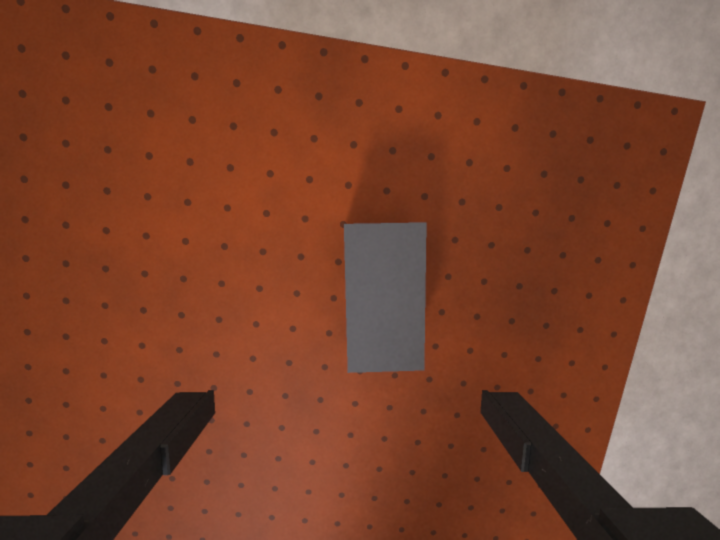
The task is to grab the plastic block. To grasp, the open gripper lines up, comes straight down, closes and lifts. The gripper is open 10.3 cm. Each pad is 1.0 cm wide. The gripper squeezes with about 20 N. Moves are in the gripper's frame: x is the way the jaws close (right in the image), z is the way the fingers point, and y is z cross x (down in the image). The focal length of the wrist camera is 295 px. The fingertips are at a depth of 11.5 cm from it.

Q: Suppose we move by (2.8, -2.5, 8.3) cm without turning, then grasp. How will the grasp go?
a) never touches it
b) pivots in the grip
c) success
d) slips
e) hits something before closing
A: c

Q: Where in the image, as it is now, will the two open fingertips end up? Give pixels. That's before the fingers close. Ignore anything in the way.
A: (314, 291) and (470, 292)

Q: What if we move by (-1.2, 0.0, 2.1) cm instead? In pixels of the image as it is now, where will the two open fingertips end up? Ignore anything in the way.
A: (209, 374) and (436, 374)

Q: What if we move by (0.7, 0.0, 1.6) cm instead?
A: (248, 380) and (480, 380)
